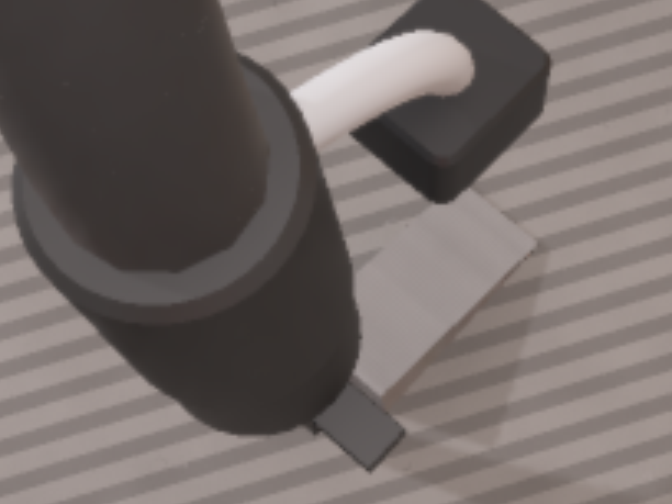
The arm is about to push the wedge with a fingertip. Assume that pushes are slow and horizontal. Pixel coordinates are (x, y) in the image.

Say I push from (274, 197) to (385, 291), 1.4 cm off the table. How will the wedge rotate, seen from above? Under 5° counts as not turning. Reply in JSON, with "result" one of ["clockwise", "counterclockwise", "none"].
{"result": "none"}
